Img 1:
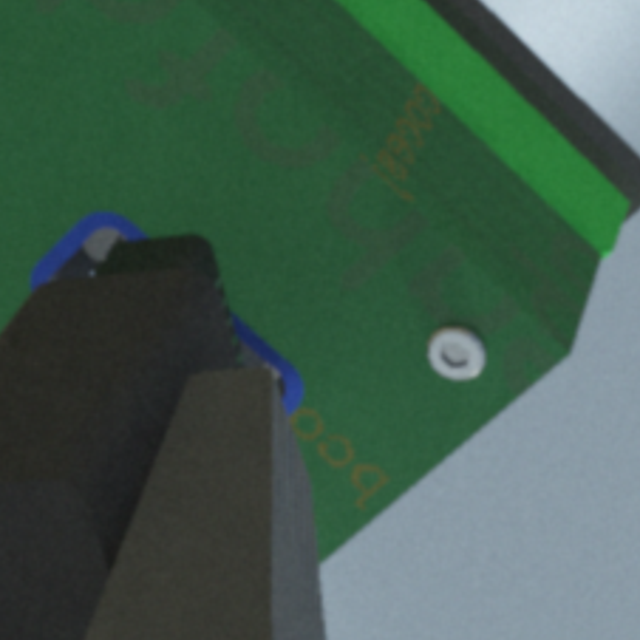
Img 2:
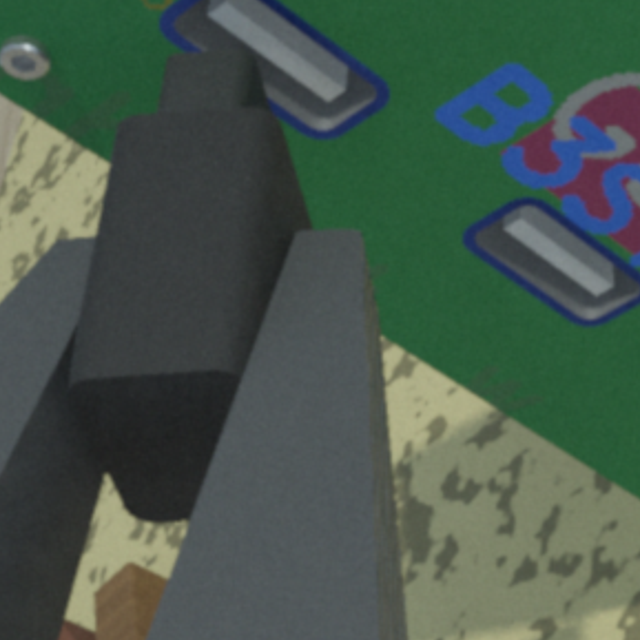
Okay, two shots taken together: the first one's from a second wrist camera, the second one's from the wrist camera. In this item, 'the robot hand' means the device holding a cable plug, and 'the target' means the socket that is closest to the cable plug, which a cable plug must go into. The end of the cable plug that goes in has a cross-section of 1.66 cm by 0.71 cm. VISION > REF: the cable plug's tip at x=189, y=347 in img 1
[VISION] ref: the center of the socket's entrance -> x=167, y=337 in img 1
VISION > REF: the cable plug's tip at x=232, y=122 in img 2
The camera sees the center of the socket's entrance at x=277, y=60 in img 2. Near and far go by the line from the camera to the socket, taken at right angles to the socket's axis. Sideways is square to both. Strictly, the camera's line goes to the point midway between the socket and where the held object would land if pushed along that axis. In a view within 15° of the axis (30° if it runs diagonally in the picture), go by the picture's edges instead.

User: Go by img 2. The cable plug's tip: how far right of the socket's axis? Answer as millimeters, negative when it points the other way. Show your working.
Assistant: Leading end at x=232, y=122, socket at x=277, y=60
Gap along the axis ≈ 5.3 mm
Pushed straight in, it lands at x=238, y=77
Its miss has a component of 36.0 px left
Scale that way ≈ 12.28 px/mm
Offset = 36.0 / 12.28 = 2.9 mm
Answer: -2.9
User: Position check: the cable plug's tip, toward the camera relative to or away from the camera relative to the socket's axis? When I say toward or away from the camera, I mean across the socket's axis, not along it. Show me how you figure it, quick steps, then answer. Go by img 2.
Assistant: Img 2: leading end at x=232, y=122, socket at x=277, y=60
Img 1: leading end at x=189, y=347, socket at x=167, y=337
Let g be the gap along the axis, d the offset away from img 2's camera, and s the offset to the right in img 2
s ≈ -2.9 mm
In img 2 it looks 5.6 mm out along the axis: 0.7 g + 0.72 d + 0.01 s = 5.6
In img 1 it looks -0.2 mm out along the axis: 0.55 g - 0.76 d + 0.34 s = -0.2
Solving: g = 5.2 mm, d = 2.7 mm
Answer: away
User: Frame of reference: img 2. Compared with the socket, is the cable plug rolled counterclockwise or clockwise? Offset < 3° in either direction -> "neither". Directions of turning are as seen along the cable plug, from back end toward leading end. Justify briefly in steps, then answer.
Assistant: Across its leading end, its midline runs from x=189, y=125 to x=275, y=119
Matched to the socket, that would run from x=203, y=142 to x=261, y=102
So it's rolled about 36° clockwise
Answer: clockwise
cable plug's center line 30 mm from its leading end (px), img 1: x=36, y=597
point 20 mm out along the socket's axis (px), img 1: x=72, y=486
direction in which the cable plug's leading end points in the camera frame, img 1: [0.10, -0.50, 0.86]
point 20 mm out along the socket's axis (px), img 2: x=254, y=240
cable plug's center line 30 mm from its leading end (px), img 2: x=189, y=418
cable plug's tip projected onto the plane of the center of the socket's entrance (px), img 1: x=211, y=311
